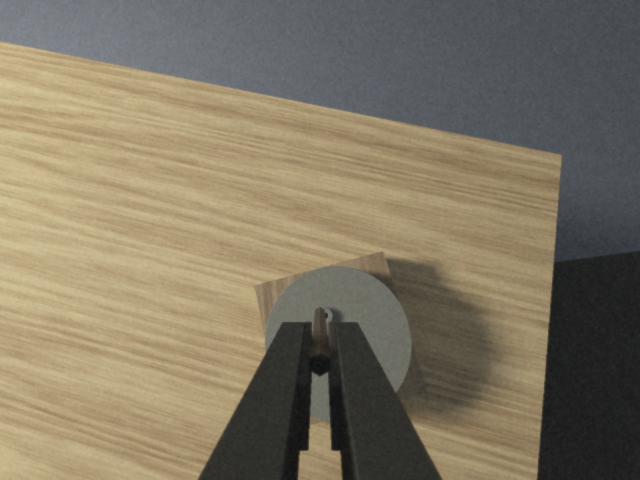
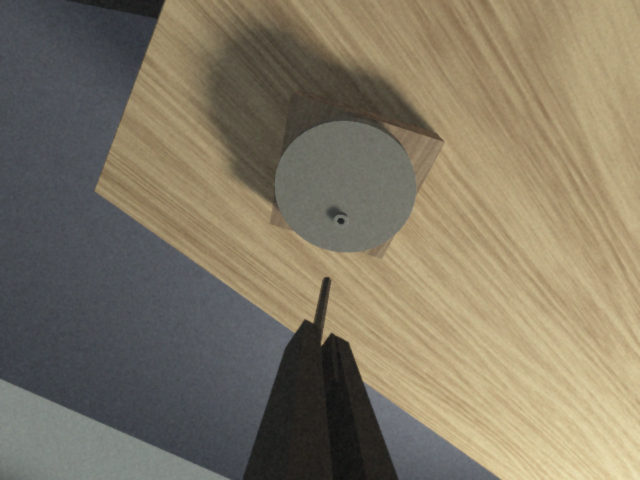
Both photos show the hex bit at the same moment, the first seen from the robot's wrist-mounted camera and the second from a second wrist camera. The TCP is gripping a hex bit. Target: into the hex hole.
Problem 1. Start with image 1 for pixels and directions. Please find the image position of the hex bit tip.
[319, 312]

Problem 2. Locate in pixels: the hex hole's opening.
[324, 316]

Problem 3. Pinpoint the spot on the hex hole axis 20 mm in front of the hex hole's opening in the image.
[324, 318]

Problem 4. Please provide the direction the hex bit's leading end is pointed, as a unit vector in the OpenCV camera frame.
[0.00, 0.11, 0.99]

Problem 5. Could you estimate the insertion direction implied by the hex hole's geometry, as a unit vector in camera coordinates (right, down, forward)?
[0.03, 0.20, 0.98]

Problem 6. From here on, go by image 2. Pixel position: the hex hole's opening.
[340, 221]

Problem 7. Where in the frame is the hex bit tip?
[327, 279]

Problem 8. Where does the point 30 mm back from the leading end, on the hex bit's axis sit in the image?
[320, 315]

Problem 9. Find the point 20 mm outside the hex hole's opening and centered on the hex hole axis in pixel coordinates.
[337, 234]

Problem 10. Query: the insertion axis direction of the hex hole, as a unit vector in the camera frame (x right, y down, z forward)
[0.16, -0.56, 0.81]

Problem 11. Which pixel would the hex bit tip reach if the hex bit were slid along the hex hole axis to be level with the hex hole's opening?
[337, 228]

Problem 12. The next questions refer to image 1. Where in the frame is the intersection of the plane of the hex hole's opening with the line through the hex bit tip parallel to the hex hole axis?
[322, 305]

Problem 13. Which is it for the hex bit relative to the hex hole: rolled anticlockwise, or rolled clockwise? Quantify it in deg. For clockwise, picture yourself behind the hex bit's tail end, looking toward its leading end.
Unclear from this view: probably between 28° clockwise and 3° anticlockwise. I'd look again from closer, or from another side.

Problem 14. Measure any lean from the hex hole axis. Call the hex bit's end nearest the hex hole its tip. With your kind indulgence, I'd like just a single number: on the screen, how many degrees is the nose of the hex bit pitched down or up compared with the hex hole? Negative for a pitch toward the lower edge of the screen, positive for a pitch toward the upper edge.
+5°

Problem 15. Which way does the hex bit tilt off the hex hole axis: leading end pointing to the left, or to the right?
left

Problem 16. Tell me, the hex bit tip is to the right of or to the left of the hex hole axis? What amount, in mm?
left, 1.7 mm

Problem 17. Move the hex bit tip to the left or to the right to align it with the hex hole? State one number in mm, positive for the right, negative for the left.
+1.7

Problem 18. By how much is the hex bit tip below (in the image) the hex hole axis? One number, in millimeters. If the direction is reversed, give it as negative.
-7.3

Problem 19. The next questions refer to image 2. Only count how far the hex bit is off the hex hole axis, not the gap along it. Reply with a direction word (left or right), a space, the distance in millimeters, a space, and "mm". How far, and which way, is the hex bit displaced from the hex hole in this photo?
left 1.2 mm

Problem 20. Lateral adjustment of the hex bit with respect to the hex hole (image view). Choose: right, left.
Right
